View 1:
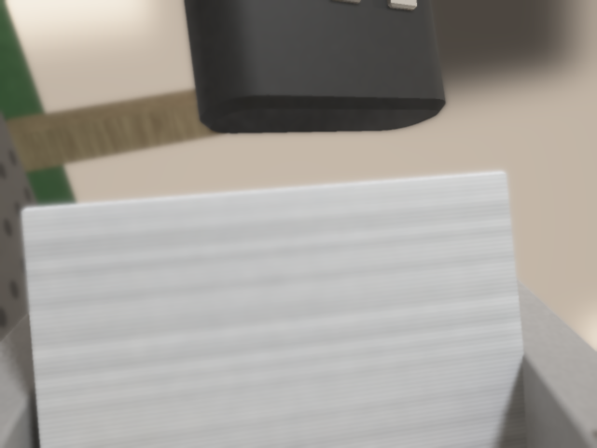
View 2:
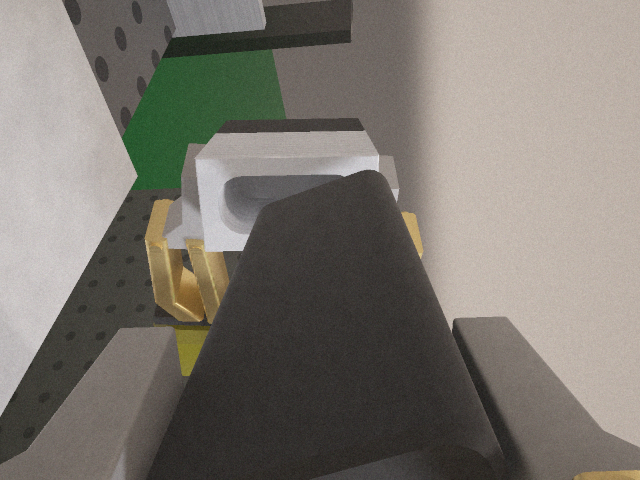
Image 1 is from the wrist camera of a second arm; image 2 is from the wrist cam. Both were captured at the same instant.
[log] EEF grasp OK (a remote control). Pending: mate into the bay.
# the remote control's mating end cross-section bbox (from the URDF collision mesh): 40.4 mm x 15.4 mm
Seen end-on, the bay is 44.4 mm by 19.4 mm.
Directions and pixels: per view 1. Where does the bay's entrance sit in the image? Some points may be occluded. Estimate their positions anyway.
(270, 197)

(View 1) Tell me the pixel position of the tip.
(332, 121)

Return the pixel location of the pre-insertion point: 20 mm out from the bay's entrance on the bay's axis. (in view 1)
(258, 62)

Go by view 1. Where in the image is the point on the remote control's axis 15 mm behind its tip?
(318, 27)

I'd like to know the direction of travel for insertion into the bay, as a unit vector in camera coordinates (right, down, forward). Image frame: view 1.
[0.09, 1.00, -0.01]

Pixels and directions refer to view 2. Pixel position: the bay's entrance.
(288, 205)

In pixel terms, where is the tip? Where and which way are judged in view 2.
(324, 210)

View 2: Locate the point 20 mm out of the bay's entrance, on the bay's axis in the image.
(286, 228)

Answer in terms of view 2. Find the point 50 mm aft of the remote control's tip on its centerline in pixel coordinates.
(321, 284)

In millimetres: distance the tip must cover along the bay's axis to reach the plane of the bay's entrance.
11.1 mm

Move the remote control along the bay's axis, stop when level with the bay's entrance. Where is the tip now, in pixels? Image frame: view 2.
(322, 198)

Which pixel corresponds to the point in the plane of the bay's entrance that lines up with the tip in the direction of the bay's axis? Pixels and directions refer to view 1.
(338, 193)

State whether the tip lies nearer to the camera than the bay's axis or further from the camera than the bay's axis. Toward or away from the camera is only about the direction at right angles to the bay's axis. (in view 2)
nearer

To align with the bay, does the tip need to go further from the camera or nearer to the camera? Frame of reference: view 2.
further

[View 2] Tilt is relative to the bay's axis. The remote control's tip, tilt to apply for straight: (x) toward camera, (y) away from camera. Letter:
x

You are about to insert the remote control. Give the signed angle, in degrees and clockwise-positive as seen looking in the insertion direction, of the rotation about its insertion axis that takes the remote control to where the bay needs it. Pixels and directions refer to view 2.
+20°

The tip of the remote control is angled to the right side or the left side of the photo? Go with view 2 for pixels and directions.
It is angled to the right side.

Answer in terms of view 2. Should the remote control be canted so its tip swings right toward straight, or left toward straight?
Left

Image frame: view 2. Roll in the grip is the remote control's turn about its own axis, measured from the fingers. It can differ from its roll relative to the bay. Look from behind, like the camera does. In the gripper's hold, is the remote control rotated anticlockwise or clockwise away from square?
It's rotated anticlockwise by 19 degrees.

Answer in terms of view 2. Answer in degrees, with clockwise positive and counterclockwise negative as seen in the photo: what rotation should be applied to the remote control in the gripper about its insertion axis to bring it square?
+19°

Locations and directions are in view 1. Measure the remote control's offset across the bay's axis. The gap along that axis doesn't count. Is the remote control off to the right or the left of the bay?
It's off to the right.

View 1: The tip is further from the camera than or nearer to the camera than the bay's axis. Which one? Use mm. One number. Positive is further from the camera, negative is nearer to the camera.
3.6

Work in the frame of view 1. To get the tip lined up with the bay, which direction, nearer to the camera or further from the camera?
nearer
